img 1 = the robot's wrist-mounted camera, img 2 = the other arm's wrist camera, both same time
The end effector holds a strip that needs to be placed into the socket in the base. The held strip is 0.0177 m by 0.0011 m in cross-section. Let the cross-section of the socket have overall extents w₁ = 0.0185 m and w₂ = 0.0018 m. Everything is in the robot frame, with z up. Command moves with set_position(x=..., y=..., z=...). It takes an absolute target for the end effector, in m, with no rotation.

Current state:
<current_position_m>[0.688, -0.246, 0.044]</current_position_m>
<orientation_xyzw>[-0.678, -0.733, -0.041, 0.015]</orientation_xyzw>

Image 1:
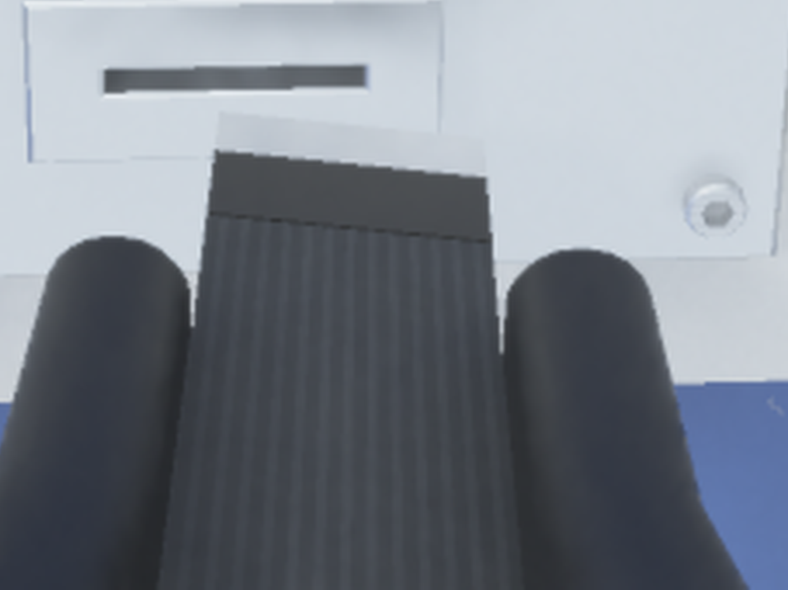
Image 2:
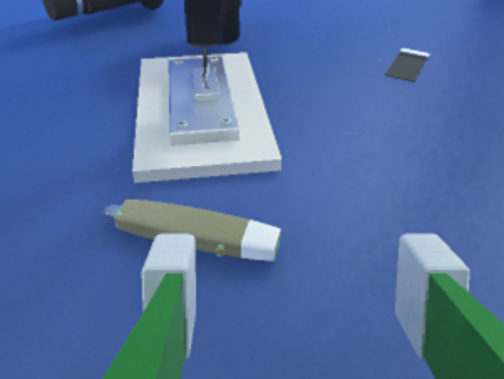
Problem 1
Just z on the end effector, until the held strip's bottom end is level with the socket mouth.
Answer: set_position(x=0.688, y=-0.246, z=0.037)
